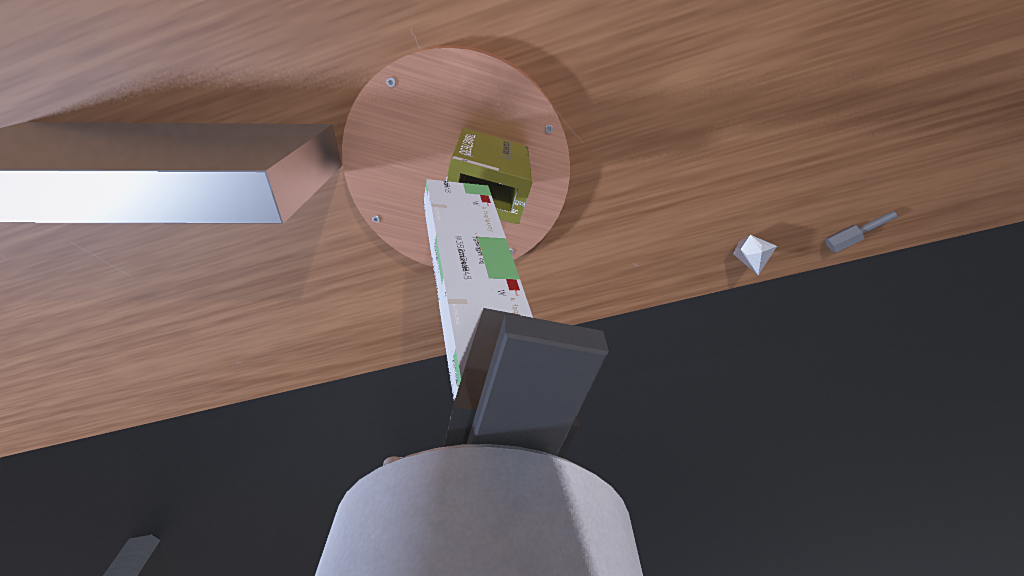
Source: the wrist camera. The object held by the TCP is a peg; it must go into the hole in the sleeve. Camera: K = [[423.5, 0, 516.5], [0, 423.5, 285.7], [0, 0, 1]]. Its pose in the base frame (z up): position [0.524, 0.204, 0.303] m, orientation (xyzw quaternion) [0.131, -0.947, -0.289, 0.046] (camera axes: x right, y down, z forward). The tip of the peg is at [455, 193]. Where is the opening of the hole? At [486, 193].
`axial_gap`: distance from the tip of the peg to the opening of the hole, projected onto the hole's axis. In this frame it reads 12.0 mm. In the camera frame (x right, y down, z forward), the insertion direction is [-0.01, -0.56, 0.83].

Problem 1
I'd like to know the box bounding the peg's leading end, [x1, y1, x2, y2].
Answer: [424, 179, 486, 205]

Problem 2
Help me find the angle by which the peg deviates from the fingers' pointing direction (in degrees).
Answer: 18

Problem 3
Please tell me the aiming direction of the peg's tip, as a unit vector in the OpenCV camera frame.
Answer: [-0.23, -0.71, 0.66]

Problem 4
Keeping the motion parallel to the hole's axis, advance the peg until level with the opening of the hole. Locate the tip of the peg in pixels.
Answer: [458, 184]

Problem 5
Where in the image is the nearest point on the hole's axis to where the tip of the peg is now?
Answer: [485, 202]

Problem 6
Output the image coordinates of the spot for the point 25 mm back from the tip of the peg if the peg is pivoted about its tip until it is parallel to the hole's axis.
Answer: [449, 214]

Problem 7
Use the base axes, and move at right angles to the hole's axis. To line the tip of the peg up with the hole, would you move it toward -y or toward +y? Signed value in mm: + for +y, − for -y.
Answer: 1

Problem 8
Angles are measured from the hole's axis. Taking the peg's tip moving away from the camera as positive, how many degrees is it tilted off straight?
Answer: -9°

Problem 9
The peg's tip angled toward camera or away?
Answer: toward

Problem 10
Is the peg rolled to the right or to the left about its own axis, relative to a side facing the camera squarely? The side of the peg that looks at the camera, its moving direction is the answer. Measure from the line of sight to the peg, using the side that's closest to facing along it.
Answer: Right

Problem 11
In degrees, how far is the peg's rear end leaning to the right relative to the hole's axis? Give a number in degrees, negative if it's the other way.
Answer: 16

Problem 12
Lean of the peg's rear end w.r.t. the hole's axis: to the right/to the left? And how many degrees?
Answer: 16° right

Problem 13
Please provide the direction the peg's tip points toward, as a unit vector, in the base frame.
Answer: [0.28, -0.15, -0.95]

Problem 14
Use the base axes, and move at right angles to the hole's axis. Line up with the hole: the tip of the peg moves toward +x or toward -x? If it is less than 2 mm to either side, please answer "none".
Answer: -x

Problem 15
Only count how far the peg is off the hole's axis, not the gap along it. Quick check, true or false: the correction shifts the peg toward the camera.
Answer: False

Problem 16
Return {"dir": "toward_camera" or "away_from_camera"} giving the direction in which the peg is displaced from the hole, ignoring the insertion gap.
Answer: {"dir": "toward_camera"}

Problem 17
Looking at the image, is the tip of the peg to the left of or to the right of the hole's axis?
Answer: Left

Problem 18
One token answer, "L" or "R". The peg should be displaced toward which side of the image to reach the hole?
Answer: R
